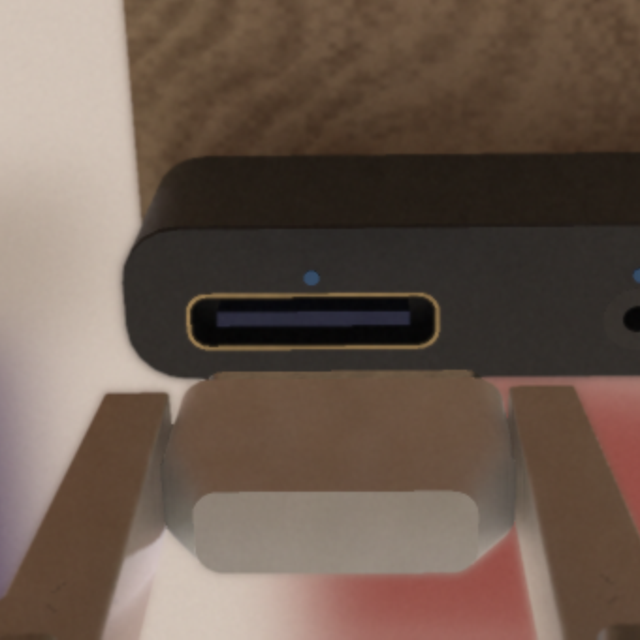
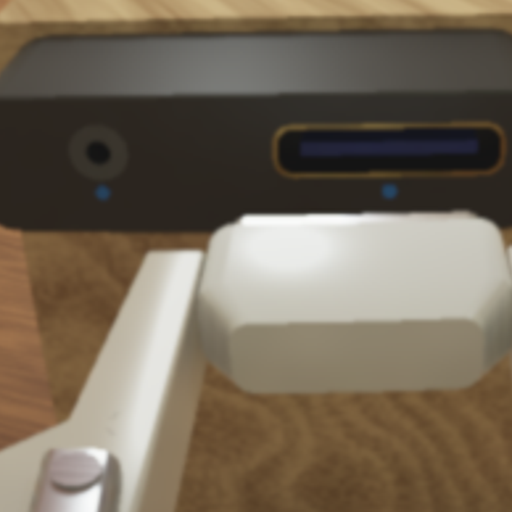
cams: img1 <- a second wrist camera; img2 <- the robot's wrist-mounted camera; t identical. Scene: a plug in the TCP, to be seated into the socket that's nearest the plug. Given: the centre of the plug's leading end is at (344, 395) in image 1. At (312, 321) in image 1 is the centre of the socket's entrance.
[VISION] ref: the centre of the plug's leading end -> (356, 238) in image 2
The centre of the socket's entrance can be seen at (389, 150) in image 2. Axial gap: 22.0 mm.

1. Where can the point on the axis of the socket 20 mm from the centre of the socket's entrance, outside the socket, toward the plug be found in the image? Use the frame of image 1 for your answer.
(305, 400)
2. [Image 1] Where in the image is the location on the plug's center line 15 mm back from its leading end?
(339, 470)
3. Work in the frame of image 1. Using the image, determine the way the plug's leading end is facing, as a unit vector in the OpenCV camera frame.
[0.02, -0.35, 0.94]
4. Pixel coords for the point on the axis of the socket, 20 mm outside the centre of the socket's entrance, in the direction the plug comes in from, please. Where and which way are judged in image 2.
(392, 217)
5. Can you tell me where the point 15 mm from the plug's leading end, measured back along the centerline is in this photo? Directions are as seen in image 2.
(356, 303)
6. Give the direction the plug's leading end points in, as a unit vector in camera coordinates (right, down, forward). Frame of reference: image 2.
[-0.01, -0.36, 0.93]
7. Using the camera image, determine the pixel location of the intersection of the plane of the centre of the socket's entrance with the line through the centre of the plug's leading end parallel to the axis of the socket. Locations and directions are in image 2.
(357, 162)
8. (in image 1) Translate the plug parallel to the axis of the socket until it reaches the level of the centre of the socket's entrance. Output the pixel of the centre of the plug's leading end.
(347, 309)
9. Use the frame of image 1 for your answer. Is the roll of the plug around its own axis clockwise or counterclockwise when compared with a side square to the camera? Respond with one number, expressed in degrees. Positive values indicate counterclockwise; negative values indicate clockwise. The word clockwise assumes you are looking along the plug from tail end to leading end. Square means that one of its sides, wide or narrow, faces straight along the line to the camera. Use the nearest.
+4.6
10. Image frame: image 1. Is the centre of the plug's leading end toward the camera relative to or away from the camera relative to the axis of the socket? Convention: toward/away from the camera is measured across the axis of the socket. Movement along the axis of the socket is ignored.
Toward
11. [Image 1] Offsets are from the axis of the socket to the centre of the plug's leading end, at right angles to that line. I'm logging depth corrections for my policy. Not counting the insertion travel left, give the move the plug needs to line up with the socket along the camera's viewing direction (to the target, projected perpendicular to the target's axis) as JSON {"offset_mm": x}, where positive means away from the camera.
{"offset_mm": 2}
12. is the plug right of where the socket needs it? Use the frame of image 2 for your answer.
no
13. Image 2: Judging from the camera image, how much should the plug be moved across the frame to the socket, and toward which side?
5 mm toward the right
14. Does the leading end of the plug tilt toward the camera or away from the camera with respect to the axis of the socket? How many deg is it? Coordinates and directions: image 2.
Toward, 0.2°
